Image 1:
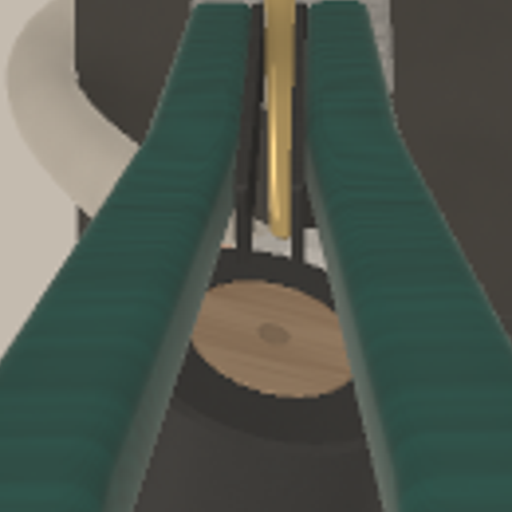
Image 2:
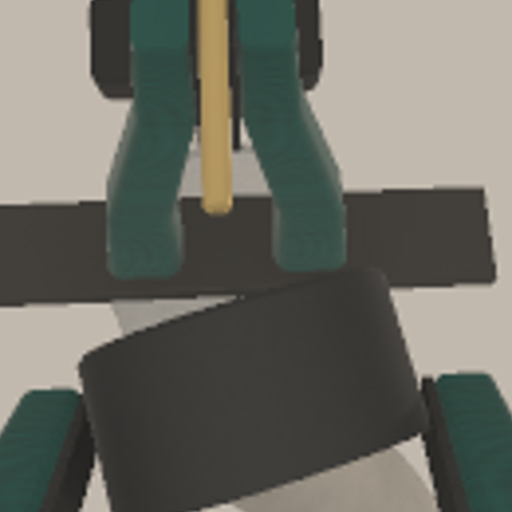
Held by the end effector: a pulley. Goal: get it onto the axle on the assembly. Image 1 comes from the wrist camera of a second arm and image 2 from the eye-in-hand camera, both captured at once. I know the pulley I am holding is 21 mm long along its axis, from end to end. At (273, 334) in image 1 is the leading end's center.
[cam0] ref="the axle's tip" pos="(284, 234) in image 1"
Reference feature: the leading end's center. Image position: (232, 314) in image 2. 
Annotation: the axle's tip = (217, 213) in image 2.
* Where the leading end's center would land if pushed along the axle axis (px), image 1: (271, 242)
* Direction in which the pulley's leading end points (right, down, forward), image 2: [-0.29, -0.92, 0.26]
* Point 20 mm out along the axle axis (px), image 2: (221, 366)
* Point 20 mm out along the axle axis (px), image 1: (286, 370)
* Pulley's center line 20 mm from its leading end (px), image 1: (241, 472)
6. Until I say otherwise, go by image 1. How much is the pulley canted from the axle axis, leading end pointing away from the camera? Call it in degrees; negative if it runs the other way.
3
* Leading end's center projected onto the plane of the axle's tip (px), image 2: (229, 215)
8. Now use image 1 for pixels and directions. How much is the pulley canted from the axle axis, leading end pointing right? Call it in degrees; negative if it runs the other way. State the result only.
14
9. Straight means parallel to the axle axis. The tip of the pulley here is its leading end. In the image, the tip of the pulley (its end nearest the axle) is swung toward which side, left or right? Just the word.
right
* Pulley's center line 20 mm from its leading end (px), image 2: (274, 469)
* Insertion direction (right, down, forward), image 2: [-0.05, -0.94, 0.35]
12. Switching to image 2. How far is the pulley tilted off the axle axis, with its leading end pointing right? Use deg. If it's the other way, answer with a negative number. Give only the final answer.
-14
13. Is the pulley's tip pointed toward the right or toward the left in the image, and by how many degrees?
Toward the left, 14°
